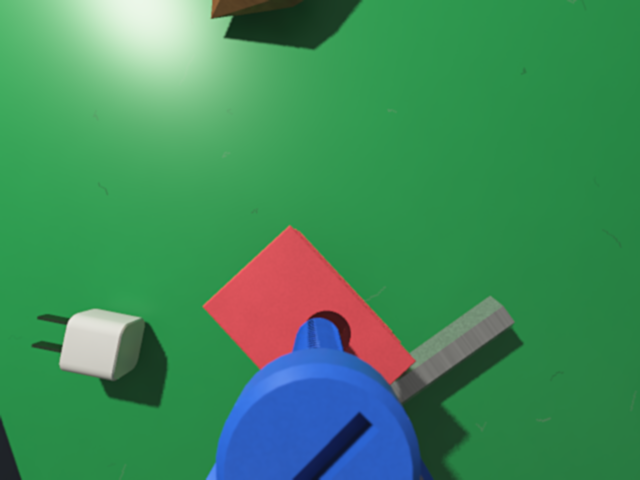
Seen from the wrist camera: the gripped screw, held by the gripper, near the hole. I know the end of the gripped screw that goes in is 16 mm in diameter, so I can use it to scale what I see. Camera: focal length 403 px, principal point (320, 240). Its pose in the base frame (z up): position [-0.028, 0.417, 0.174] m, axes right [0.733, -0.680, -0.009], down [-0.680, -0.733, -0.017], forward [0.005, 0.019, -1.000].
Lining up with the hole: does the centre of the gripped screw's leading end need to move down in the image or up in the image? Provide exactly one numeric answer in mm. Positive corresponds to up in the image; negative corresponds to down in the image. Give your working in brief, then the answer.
Tip at (318, 339), hole at (326, 335)
Gap along the axis ≈ 1.1 mm
Pushed straight in, it lands at (318, 339)
Its miss has a component of 3.9 px down in the image
Scale that way ≈ 2.85 px/mm
Offset = 3.9 / 2.85 = 1.4 mm
Answer: +1.4
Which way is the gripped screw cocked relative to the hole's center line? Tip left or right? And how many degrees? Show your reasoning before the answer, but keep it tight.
Tip at (318, 339)
50 mm back along its center line: (318, 391)
If it were straight, that would be at (315, 391)
The difference has a component of 2.8 px right
At about 4.44 px/mm, that's 2.8 / 4.44 = 0.6 mm
Its rear end leans asin(0.6 / 50) = 1° that way, so its tip points left
Answer: Left, 1°
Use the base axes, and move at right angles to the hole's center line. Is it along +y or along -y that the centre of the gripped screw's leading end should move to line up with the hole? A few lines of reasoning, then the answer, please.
Move right ≈ 2.9 mm, along [0.73, -0.68, 0.00]
Move down in the image ≈ -1.4 mm, along [-0.68, -0.73, 0.00]
y: 2.9 × -0.68 + -1.4 × -0.73 = -1.0 mm
Answer: -y
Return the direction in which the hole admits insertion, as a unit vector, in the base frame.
[0.00, 0.00, -1.00]
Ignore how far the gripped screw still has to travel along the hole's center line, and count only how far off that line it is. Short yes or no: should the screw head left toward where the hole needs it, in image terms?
No
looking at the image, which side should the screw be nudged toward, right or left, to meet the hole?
right
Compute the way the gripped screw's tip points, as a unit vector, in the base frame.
[-0.01, 0.01, -1.00]
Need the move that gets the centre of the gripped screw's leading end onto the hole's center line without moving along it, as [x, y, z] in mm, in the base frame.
[3.1, -1.0, 0.0]
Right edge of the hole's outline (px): (351, 335)
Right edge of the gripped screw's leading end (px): (339, 339)
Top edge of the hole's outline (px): (326, 310)
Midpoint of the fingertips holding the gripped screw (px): (318, 379)
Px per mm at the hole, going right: 2.8
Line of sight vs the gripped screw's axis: 13°
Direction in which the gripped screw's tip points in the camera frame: [0.00, 0.02, 1.00]
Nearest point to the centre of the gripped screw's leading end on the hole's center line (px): (326, 335)
